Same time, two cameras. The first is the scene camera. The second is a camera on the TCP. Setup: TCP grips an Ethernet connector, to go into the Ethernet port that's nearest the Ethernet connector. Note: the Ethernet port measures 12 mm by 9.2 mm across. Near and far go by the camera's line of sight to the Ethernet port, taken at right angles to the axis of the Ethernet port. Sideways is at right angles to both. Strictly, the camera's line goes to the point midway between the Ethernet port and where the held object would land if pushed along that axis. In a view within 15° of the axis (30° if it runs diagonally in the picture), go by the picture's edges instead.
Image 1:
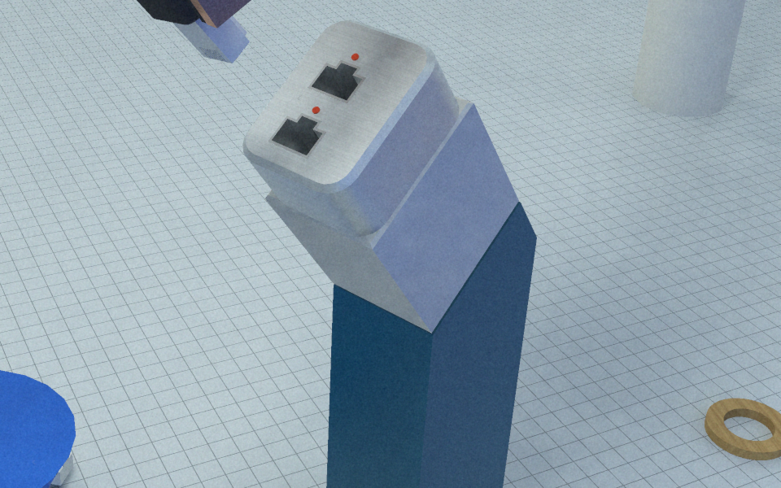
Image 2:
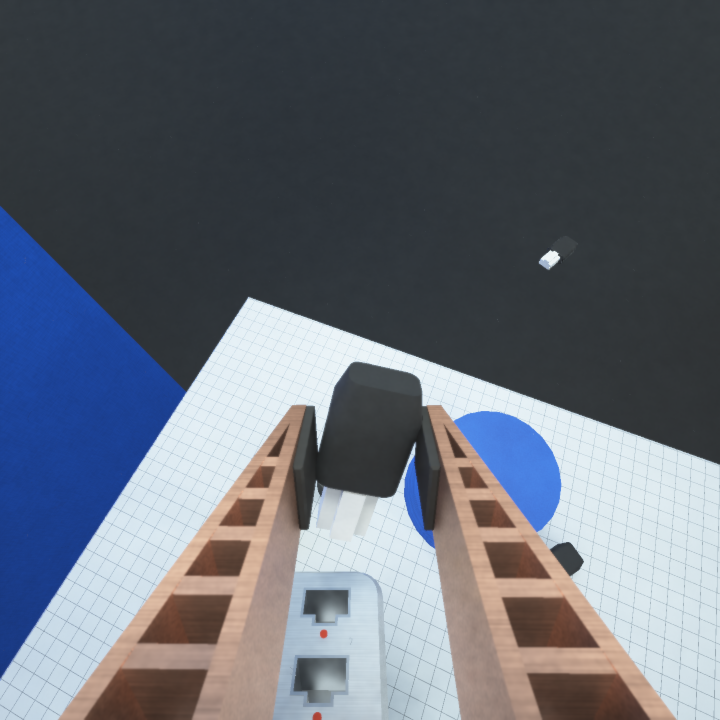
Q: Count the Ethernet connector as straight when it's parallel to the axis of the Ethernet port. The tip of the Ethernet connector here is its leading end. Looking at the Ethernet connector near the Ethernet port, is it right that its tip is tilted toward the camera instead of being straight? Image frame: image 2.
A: No
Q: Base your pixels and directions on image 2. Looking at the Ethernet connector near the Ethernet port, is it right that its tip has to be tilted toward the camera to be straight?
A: Yes
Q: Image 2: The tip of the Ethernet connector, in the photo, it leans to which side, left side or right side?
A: left
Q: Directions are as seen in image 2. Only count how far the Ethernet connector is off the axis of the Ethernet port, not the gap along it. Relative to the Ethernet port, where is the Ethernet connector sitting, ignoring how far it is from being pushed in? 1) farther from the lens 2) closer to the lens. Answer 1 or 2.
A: 2
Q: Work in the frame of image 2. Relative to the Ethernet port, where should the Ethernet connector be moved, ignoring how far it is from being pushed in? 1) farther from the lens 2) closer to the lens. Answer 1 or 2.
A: 1
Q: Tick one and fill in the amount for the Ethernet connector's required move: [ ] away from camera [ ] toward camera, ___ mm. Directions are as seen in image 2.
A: Away from camera, 1 mm
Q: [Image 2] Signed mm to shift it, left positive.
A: 5 mm
